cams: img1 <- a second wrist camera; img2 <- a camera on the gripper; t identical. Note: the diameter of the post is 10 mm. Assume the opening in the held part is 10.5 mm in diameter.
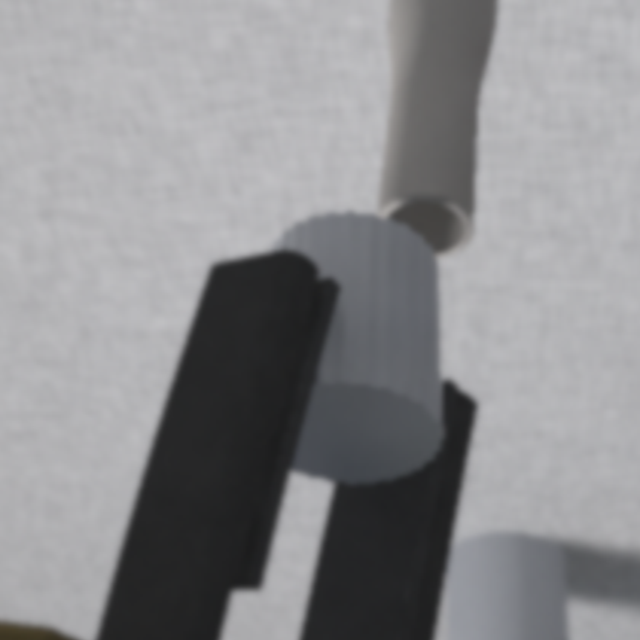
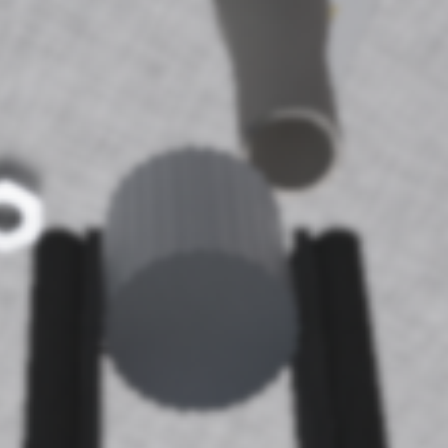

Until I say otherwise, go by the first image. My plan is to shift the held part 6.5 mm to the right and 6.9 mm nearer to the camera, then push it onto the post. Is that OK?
No. That move goes the wrong way. Swing the held part's tail end 3° to the left, pivoting on its leading end. Shift the held part 6.5 mm to the right and 6.9 mm further from the camera. Then guide it straight on.
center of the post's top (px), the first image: (424, 229)
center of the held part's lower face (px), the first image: (353, 269)
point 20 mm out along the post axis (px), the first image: (415, 395)
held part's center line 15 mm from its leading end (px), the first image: (347, 410)
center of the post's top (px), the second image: (292, 154)
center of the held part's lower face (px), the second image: (192, 224)
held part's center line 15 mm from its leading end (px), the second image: (199, 317)
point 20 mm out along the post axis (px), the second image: (306, 271)
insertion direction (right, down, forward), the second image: [0.03, -0.53, 0.85]
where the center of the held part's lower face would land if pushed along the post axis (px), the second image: (191, 158)
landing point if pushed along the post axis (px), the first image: (364, 174)
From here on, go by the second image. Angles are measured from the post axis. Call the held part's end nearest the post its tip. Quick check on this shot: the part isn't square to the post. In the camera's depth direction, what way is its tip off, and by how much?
Away from the camera, 2°
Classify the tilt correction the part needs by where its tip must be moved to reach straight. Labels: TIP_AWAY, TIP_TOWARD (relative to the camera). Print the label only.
TIP_TOWARD
